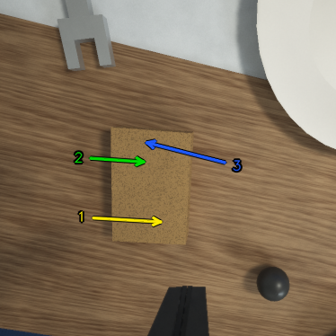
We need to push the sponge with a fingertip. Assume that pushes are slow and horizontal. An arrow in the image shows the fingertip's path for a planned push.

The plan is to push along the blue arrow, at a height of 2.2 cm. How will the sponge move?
It slides, and turns counterclockwise by about 35° (seen from above).
